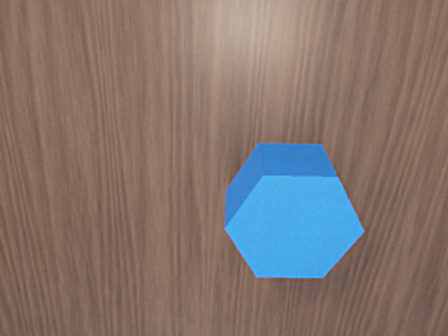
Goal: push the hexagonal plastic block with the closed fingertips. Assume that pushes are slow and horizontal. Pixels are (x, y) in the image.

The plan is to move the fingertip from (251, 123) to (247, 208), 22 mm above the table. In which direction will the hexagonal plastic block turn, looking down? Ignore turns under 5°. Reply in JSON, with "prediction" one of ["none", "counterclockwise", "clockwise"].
{"prediction": "counterclockwise"}
